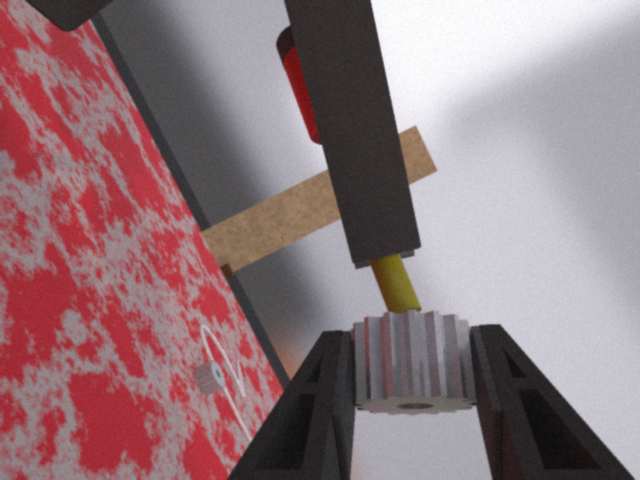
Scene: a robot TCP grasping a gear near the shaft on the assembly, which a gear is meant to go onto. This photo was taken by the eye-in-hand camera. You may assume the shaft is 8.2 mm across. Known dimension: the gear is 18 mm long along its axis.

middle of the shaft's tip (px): [406, 314]
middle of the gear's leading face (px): [409, 328]
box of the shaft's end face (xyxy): [391, 306, 421, 321]
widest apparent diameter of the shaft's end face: 33 px
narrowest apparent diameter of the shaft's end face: 9 px
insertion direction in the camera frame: [-0.28, -0.84, 0.46]
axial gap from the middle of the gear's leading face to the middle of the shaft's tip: 4.9 mm
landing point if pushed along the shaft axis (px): [402, 309]
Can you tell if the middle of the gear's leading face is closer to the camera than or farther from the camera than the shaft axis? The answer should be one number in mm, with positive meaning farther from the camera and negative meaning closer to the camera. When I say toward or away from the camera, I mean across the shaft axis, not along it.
-4.9
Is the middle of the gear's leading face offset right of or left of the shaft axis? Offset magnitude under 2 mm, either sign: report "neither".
neither
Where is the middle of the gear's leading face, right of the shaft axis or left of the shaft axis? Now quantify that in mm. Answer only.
0.6 mm left
